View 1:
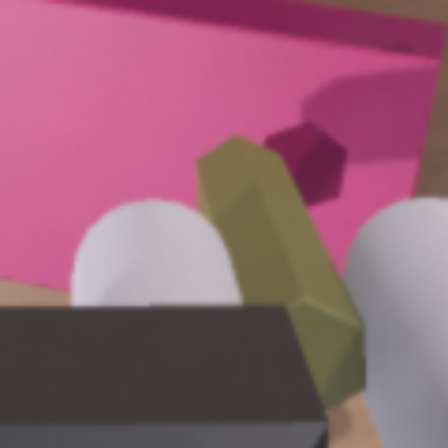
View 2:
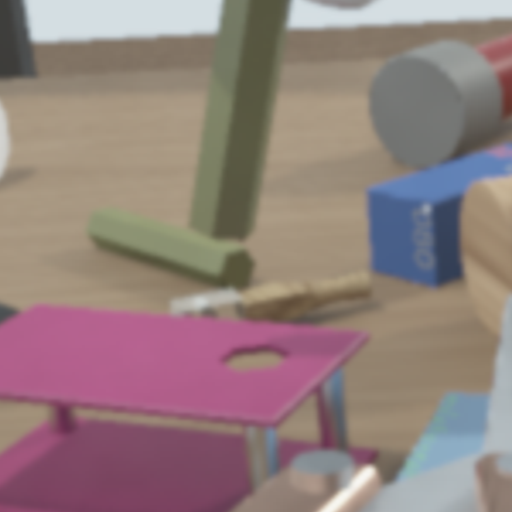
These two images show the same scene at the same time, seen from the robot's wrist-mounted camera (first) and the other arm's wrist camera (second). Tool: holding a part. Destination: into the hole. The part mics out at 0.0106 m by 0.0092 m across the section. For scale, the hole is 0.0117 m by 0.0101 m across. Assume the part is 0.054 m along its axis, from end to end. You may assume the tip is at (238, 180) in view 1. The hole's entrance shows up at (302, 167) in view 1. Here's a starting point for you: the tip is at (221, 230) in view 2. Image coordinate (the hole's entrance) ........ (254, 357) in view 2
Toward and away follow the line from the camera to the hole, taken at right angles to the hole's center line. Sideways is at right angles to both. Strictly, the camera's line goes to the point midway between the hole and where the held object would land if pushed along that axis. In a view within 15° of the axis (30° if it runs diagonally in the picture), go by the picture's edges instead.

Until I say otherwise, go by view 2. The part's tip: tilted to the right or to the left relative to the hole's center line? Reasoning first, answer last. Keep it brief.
Tip at (221, 230)
30 mm back along its center line: (250, 42)
If it were straight, that would be at (200, 37)
The difference has a component of 49.5 px to the right
At about 6.78 px/mm, that's 49.5 / 6.78 = 7.3 mm
Its tail end leans asin(7.3 / 30) = 14° that way, so its tip points to the left
Answer: Left

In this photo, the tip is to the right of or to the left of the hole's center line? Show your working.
Tip at (221, 230), hole at (254, 357)
Gap along the axis ≈ 19.7 mm
Pushed straight in, it lands at (233, 347)
Its miss has a component of 19.6 px to the left
Scale that way ≈ 6.29 px/mm
Offset = 19.6 / 6.29 = 3.1 mm
Answer: Left

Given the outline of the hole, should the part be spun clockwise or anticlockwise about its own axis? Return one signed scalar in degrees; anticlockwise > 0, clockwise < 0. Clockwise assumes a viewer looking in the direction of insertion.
-10

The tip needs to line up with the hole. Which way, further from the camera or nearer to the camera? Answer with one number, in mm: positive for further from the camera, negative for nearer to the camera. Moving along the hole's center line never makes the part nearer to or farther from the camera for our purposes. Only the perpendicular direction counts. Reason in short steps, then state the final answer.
View 2: tip at (221, 230), hole at (254, 357)
View 1: tip at (238, 180), hole at (302, 167)
Let g be the gap along the axis, d the offset away from view 2's camera, and s the offset to the right in view 2
s ≈ -3.1 mm
In view 2 it looks 20.3 mm out along the axis: 0.93 g + 0.36 d = 20.3
In view 1 it looks 4.1 mm out along the axis: 0.29 g - 0.71 d - 0.64 s = 4.1
Solving: g = 19.8 mm, d = 5.1 mm
Answer: -5.1

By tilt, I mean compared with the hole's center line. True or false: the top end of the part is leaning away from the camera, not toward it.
False
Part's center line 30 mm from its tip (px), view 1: (269, 266)
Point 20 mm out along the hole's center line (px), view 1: (280, 217)
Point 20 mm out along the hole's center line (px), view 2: (242, 236)
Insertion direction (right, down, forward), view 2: [0.03, 0.91, 0.41]
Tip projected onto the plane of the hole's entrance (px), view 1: (263, 134)
